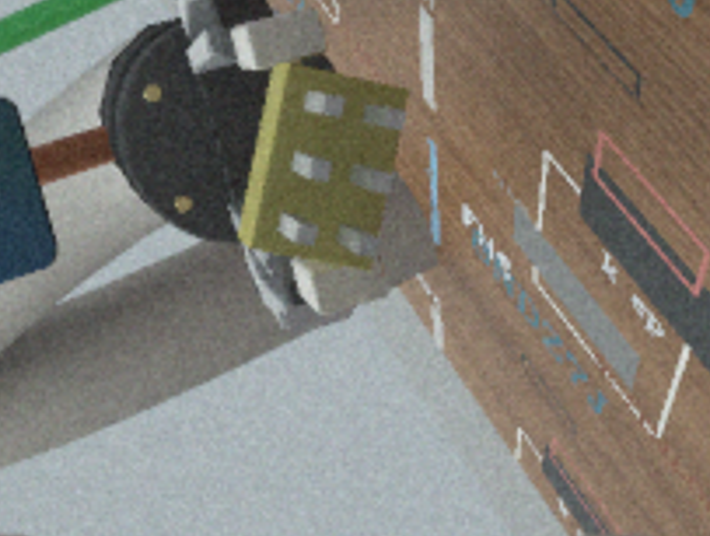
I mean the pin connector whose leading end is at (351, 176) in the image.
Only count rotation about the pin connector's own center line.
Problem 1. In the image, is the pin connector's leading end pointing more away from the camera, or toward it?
Toward
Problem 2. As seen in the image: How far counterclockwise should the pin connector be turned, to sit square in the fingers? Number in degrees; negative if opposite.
27
